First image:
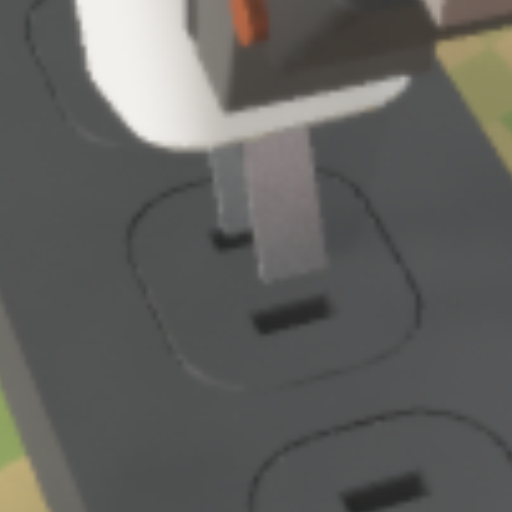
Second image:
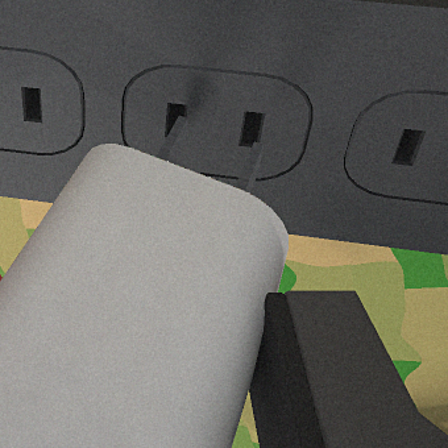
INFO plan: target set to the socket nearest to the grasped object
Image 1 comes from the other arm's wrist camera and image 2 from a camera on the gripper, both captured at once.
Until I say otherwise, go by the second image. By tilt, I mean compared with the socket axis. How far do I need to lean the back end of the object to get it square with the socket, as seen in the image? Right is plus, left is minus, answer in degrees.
18°
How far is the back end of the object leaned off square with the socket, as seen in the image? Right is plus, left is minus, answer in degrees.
-18°
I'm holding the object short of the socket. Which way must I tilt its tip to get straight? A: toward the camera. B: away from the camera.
A
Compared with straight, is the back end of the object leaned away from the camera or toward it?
Toward the camera
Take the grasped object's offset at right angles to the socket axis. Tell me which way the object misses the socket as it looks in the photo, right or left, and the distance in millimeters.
Right, 1 millimeter
